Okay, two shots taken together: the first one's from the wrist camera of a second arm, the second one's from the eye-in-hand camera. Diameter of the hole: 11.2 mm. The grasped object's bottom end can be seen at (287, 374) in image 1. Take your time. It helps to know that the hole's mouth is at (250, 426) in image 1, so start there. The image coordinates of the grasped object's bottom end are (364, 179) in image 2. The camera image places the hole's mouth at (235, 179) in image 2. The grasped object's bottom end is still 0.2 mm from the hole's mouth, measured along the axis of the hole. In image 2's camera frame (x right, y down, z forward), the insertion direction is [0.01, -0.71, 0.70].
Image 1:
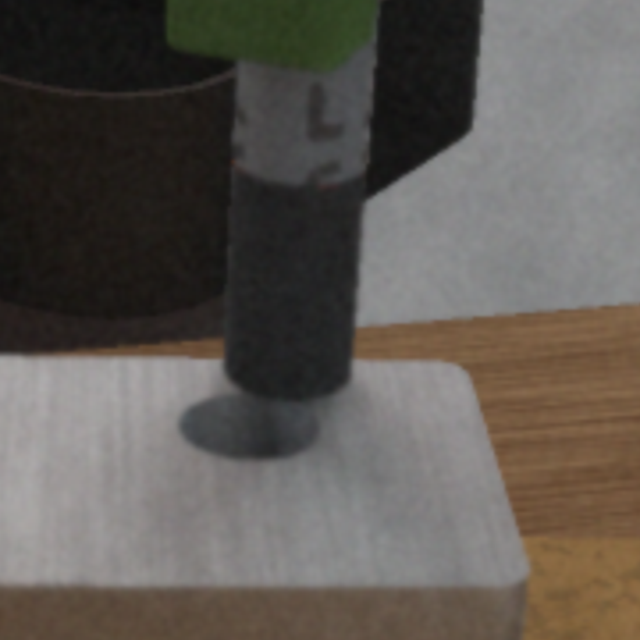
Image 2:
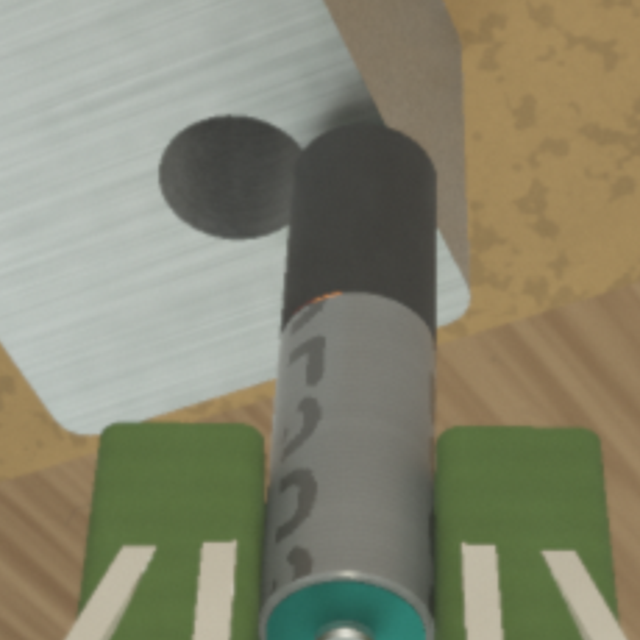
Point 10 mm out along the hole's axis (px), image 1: (255, 310)
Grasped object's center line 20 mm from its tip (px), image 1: (300, 145)
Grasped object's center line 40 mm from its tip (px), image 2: (347, 587)
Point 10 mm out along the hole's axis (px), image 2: (227, 266)
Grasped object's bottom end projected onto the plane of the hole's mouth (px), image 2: (364, 178)
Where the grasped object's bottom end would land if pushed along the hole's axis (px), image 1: (287, 376)

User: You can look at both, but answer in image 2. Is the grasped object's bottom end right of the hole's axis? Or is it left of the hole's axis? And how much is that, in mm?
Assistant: Right, 9.3 mm

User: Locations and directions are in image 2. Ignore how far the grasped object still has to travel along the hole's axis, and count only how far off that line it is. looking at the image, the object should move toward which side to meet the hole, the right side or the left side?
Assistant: the left side

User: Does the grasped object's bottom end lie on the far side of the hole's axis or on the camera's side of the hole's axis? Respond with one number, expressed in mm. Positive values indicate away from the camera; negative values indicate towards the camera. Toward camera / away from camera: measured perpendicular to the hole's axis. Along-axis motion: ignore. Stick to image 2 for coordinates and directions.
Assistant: -0.8

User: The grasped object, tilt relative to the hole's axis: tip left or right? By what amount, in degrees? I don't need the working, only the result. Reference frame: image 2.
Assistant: Right, 1 degree

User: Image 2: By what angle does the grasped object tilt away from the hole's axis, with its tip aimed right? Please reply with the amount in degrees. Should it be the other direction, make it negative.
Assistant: 1
